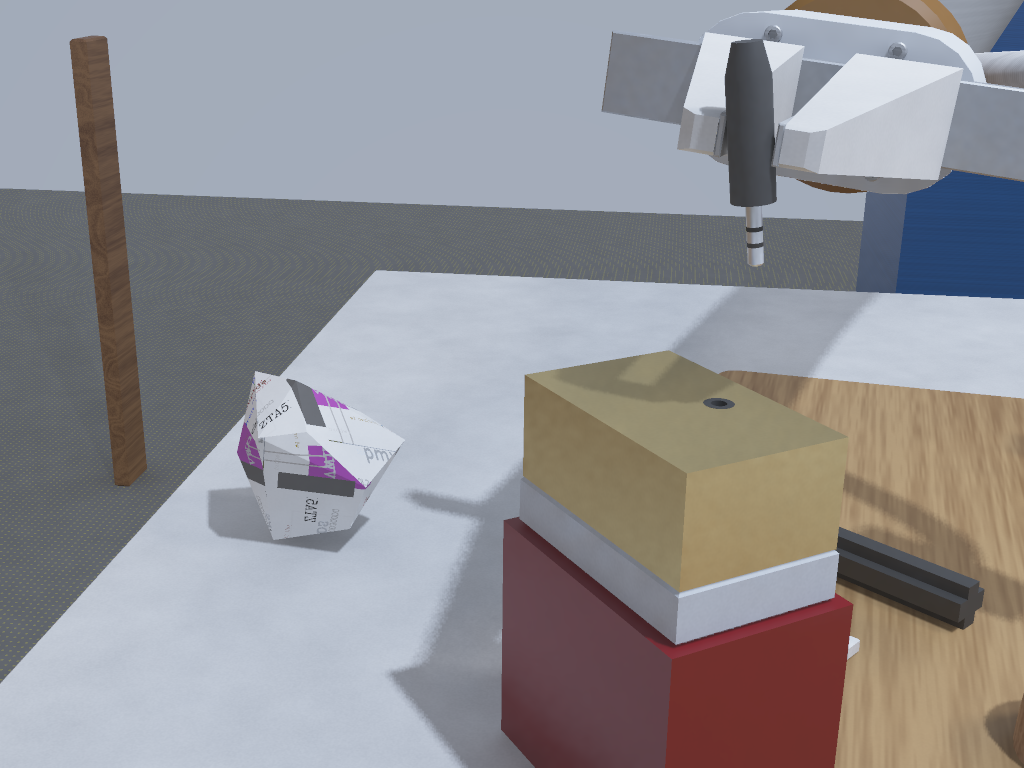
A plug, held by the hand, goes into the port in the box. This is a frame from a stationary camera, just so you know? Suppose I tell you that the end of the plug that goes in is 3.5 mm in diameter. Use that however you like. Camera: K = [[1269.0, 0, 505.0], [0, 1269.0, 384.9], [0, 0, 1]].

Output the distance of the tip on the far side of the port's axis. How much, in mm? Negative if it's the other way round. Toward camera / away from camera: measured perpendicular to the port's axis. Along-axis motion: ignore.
-6.8
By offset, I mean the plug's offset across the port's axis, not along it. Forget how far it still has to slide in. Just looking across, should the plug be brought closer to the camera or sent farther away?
farther away
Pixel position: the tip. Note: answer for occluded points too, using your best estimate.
x=755, y=265
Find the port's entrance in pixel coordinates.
x=718, y=403
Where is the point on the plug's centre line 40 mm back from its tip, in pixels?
x=748, y=77
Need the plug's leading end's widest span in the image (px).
11 px
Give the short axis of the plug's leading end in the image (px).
3 px
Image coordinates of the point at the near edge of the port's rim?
x=718, y=406
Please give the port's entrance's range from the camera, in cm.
29.9 cm
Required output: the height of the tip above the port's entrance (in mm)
35.2 mm
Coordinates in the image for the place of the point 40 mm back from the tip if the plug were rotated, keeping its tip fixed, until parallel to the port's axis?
x=770, y=76
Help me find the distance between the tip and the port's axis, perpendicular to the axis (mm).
8.9 mm
